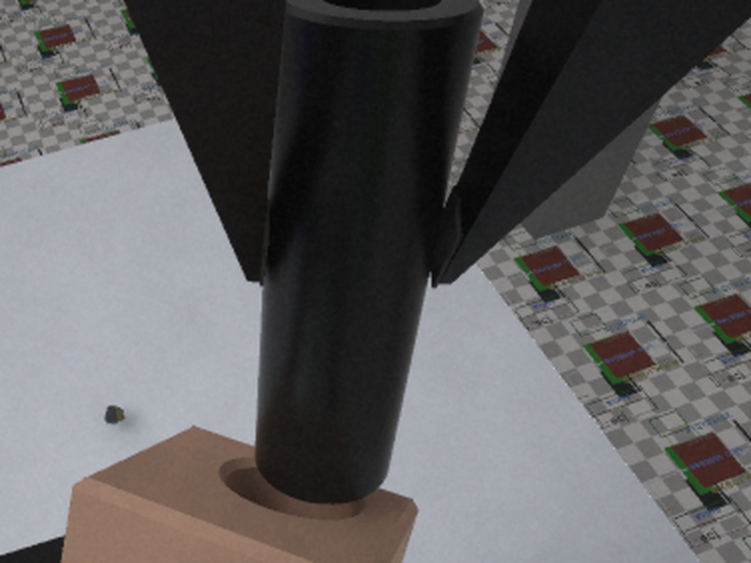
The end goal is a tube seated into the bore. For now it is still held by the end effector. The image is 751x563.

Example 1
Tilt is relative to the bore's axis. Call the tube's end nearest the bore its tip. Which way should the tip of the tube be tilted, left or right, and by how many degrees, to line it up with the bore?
Left, 6.1 degrees

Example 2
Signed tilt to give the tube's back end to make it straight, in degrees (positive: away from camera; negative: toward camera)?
+24.1°

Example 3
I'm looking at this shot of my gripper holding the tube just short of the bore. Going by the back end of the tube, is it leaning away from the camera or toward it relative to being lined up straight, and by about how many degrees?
Toward the camera, 24.1°

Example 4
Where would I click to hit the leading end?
[321, 456]

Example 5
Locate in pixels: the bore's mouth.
[291, 485]

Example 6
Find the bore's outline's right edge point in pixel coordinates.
[356, 502]

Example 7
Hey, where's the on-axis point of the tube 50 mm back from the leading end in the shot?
[347, 252]

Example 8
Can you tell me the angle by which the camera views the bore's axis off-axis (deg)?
69.6°

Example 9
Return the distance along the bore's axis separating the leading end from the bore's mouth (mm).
9.2 mm

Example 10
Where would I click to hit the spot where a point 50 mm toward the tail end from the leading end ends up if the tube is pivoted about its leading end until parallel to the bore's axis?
[381, 230]

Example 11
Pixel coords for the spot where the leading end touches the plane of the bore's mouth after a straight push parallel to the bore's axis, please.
[311, 493]
